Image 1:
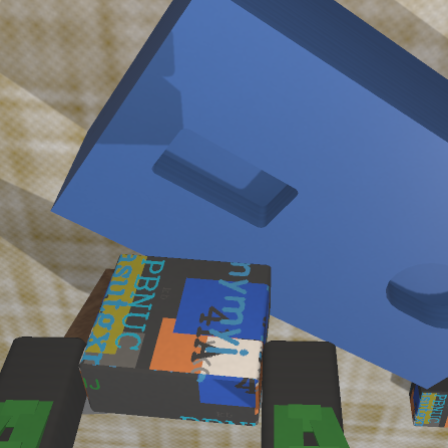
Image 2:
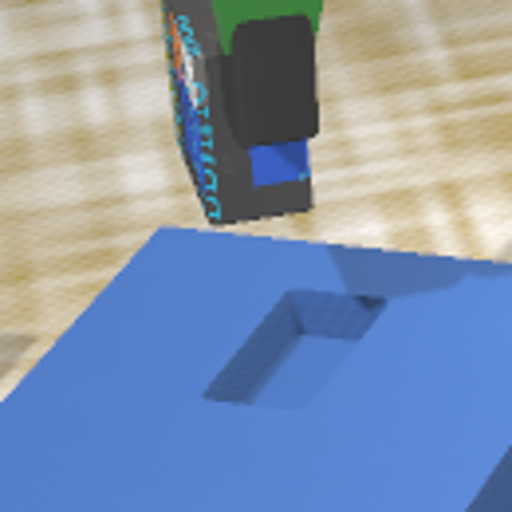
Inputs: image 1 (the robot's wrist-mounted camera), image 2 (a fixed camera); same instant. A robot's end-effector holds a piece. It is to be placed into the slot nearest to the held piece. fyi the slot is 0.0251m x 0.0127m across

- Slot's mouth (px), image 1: [225, 181]
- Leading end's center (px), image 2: [244, 175]
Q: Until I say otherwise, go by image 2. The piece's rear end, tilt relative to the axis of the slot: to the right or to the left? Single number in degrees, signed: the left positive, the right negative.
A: -1
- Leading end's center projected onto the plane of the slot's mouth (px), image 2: [266, 342]
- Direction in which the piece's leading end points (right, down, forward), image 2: [0.06, 0.90, 0.43]
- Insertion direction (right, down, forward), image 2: [0.08, 0.88, 0.47]
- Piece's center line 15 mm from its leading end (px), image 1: [177, 364]
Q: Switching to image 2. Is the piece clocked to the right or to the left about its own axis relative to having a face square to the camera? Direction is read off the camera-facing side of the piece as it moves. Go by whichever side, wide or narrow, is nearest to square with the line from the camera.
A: Right
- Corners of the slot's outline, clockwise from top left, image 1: [183, 126], [300, 191], [262, 229], [149, 170]
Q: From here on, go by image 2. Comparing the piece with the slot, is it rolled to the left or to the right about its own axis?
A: Right
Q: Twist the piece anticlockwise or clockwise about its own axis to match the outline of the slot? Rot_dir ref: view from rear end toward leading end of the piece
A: Clockwise
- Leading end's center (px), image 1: [197, 282]
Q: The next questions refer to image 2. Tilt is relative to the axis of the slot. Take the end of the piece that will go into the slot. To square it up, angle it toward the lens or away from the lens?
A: Away from the lens
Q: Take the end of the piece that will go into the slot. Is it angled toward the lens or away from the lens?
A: Toward the lens
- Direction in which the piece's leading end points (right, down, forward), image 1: [0.09, -0.60, 0.80]
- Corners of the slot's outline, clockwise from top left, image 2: [289, 287], [392, 299], [304, 411], [198, 398]
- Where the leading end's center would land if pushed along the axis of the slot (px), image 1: [213, 192]
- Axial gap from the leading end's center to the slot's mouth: 21 mm
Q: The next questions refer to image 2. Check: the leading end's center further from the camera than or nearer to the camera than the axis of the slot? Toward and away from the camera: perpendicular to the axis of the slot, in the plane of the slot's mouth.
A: Further
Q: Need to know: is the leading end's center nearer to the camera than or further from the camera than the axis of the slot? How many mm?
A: 2 mm further
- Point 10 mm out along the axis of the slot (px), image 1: [219, 220]
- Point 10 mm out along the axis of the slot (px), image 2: [286, 269]
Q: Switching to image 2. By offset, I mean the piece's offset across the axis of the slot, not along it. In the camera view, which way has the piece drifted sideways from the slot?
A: To the left
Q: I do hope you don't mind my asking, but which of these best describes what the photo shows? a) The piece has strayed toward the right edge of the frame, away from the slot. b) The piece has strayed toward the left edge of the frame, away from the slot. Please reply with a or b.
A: b
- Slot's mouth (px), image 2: [296, 347]
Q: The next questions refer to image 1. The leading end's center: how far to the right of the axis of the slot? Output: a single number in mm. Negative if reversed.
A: -2
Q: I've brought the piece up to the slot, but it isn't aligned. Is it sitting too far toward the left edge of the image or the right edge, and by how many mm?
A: The left edge, 2 mm
